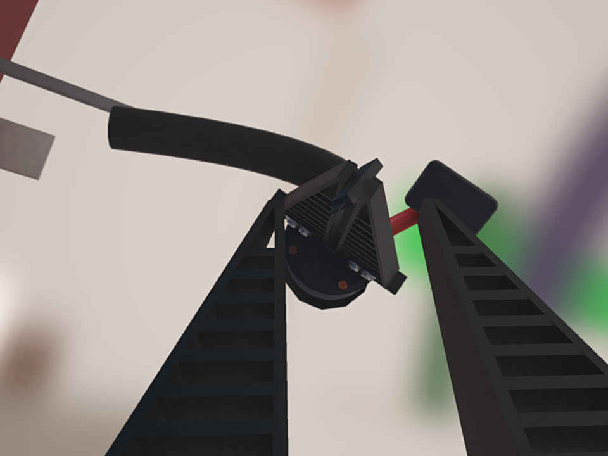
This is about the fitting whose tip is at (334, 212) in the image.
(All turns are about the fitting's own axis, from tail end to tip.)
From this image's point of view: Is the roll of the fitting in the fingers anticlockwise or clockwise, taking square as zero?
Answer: Clockwise
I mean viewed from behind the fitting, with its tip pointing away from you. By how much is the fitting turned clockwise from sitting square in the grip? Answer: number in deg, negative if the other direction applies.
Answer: -25.2
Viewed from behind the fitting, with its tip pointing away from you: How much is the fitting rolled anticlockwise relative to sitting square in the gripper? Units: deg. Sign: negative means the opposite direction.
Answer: 25.2
